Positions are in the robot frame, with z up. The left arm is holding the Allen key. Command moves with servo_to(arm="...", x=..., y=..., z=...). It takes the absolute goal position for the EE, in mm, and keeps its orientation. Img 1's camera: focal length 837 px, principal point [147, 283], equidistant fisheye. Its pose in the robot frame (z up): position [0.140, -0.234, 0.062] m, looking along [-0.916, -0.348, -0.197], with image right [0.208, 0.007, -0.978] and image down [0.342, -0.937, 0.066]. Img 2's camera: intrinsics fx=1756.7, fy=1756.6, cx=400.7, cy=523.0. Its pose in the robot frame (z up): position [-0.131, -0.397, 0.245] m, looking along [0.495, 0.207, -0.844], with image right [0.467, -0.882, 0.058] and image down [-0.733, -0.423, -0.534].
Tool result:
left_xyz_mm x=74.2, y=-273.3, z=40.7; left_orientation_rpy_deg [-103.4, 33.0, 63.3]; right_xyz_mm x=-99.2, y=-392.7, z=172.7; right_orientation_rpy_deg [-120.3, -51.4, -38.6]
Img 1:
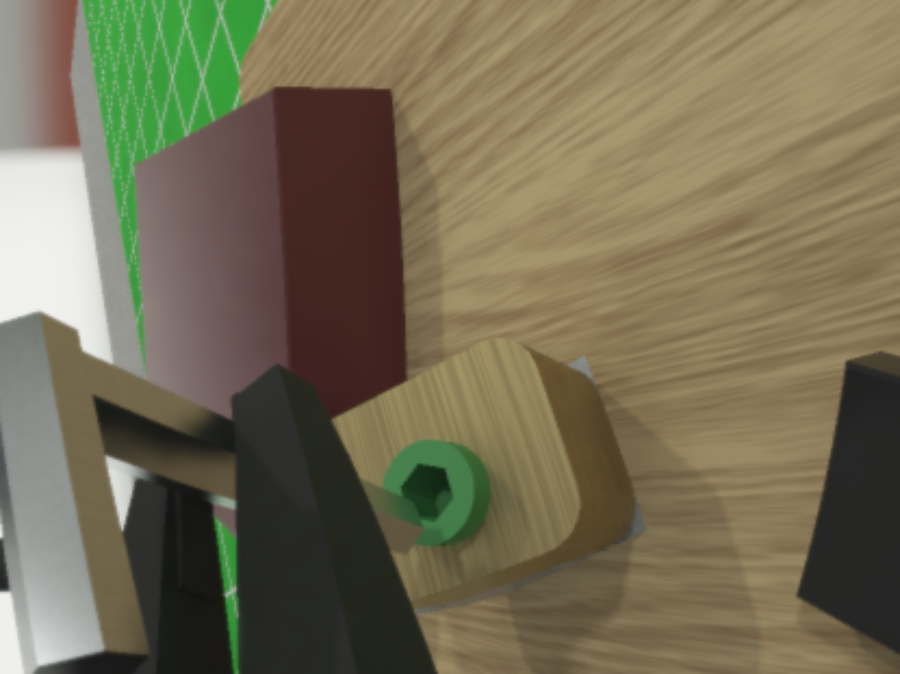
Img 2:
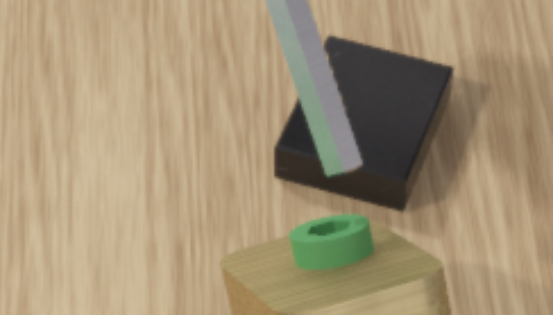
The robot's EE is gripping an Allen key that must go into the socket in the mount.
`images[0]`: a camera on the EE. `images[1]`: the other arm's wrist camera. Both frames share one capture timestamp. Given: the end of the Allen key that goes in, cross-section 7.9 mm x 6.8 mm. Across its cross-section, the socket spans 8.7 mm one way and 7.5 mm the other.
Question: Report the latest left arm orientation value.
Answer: [-103.4, 33.0, 63.3]
